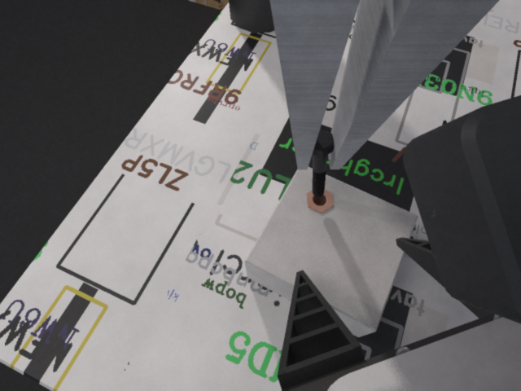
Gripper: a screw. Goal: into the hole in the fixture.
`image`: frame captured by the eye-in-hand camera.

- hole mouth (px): (320, 199)
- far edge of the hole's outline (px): (321, 193)
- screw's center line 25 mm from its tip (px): (319, 171)
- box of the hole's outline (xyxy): [313, 193, 326, 205]
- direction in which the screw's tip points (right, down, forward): [0.11, 0.46, 0.88]
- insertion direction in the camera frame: [-0.01, 0.45, 0.90]
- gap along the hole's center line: 9.6 mm
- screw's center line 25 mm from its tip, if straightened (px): (324, 172)
